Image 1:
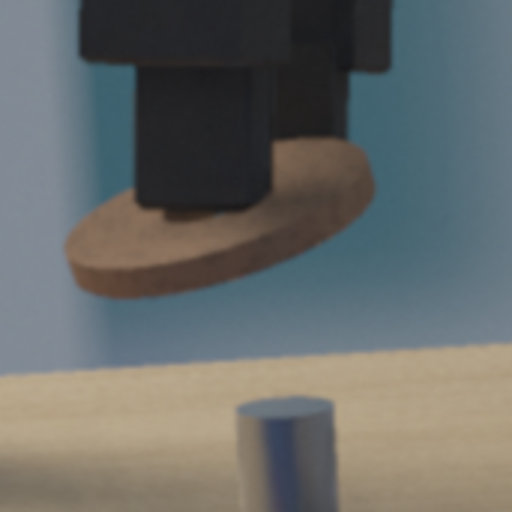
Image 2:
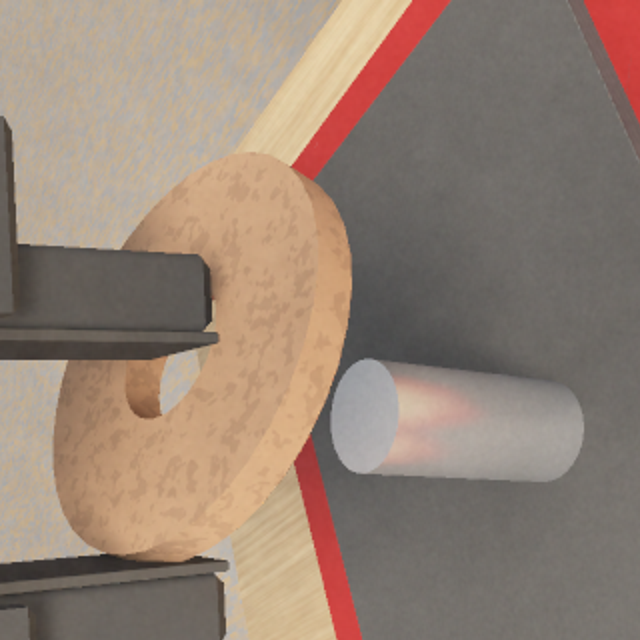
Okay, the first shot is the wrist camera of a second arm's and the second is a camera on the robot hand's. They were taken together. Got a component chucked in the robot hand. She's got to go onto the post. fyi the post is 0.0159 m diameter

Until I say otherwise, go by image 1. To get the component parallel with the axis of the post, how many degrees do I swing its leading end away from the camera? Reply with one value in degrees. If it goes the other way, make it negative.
-11
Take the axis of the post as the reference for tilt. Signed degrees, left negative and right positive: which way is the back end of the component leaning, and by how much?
-13°
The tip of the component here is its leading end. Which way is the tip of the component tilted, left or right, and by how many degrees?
Right, 13 degrees
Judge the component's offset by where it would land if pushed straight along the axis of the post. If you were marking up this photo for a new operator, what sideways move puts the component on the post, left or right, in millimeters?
Right, 7.7 mm
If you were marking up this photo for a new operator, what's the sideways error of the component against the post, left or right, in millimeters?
Left, 7.7 mm
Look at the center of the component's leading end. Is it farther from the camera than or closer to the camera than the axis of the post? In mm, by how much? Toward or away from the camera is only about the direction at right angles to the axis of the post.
0.8 mm closer
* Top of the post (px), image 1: [284, 406]
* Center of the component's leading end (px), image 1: [224, 230]
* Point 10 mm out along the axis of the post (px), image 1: [280, 344]
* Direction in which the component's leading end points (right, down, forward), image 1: [0.28, 0.92, 0.27]
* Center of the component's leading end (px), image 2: [203, 365]
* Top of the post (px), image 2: [363, 416]
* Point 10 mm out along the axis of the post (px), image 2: [302, 411]
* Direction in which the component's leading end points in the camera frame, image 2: [0.73, 0.30, 0.61]
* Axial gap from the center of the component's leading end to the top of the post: 28.6 mm
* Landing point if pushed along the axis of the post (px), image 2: [393, 384]
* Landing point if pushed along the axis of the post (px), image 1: [236, 410]
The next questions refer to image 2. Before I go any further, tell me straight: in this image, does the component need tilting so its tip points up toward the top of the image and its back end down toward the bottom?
Yes
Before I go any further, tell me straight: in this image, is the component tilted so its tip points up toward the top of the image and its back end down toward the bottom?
No
